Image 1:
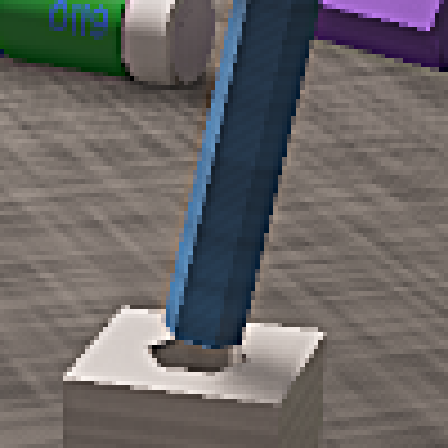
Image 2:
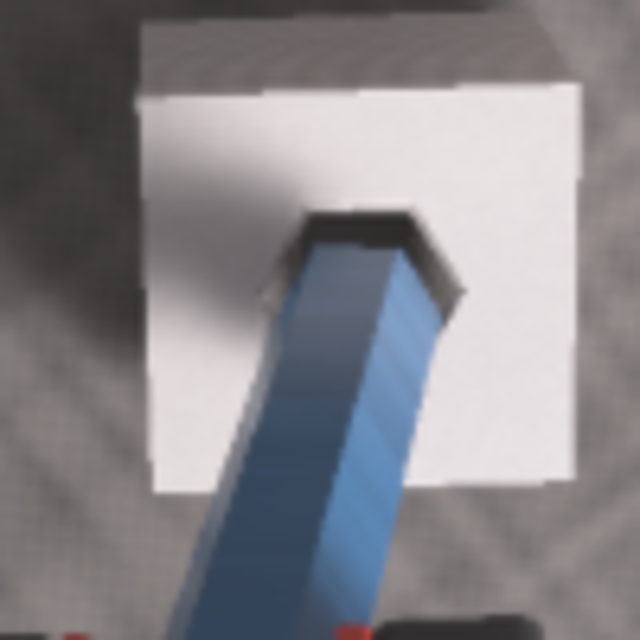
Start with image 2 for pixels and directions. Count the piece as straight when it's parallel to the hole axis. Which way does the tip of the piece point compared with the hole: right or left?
Right
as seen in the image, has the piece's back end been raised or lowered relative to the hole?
it's been lowered.
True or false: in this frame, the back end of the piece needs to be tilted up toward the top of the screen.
True
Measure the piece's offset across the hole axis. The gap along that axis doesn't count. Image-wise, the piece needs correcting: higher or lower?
Higher
